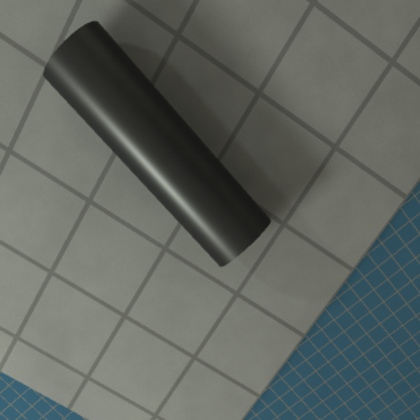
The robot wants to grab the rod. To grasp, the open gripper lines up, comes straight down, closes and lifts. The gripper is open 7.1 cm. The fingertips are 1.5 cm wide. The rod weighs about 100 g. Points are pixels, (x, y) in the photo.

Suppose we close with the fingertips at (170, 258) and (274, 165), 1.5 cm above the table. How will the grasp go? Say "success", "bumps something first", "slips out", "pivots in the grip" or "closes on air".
success
